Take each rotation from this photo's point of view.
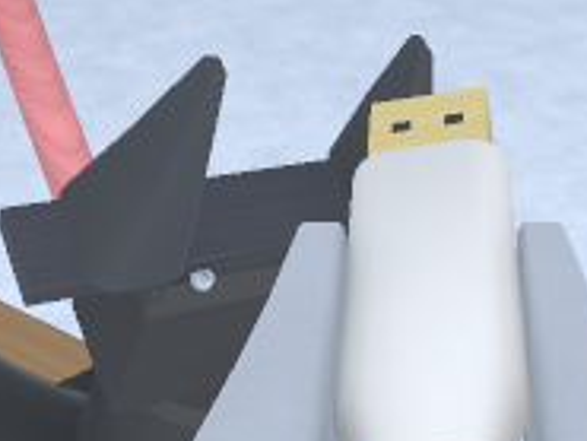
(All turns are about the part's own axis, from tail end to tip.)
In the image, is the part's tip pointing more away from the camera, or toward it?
away

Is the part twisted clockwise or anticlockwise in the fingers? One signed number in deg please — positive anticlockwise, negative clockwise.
10
